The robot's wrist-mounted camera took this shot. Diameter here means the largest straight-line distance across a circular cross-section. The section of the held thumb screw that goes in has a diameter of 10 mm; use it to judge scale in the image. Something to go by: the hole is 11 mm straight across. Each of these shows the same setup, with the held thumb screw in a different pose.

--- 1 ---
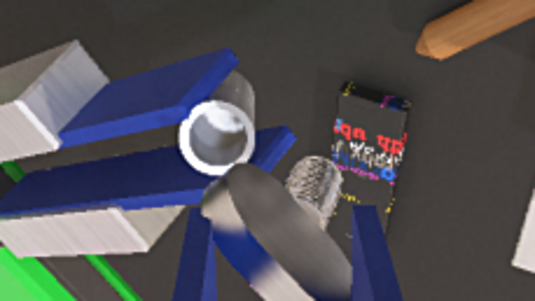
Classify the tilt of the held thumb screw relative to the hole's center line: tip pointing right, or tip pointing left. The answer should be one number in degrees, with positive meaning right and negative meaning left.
+13
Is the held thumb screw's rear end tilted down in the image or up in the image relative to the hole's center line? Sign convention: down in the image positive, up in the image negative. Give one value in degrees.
+5
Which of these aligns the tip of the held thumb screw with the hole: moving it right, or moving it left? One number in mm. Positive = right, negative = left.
-18.2
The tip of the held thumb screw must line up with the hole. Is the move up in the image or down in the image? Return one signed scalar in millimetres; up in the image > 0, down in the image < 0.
+7.4
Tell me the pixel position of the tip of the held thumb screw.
[317, 180]
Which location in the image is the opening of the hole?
[217, 138]
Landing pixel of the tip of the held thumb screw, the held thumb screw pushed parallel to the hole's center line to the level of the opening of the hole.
[316, 176]
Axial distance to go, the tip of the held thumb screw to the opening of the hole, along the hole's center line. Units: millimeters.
Can't tell exactly from nearly end-on: probably 0 to 15 mm. A side view would settle it.

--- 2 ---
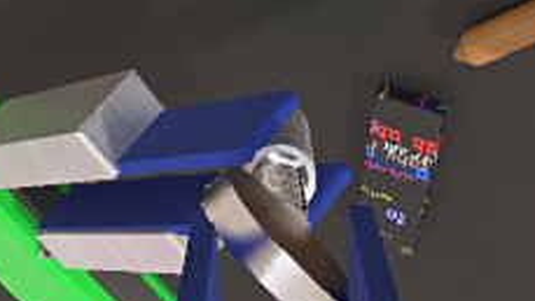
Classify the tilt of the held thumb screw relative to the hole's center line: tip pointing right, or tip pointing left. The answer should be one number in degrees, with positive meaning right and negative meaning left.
0
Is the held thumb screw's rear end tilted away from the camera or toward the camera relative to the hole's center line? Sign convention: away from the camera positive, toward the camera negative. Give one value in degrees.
0
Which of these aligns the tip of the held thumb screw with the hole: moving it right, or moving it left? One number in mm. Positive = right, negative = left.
+0.2
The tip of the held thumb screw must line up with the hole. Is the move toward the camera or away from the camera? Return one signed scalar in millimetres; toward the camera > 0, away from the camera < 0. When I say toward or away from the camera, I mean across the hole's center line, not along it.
+0.3
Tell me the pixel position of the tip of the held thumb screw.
[279, 186]
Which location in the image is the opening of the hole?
[279, 180]
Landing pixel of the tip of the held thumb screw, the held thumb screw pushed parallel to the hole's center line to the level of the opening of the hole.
[278, 181]
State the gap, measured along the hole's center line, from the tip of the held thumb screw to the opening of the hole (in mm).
3.1 mm

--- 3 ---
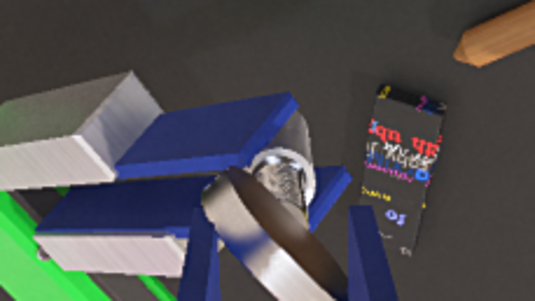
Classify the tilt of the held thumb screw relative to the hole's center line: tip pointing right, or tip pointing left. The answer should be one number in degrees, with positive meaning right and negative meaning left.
0
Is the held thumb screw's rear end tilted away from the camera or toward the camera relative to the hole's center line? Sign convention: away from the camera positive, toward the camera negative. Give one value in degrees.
0
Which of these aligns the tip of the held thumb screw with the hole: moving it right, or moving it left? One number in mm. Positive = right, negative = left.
0.0
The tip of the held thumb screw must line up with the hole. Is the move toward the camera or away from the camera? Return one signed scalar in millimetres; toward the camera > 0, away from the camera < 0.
0.0
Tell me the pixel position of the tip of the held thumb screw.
[278, 186]
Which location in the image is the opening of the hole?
[278, 183]
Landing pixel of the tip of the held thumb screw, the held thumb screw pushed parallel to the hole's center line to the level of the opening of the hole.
[278, 183]
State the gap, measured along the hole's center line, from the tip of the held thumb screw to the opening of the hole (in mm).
1.7 mm
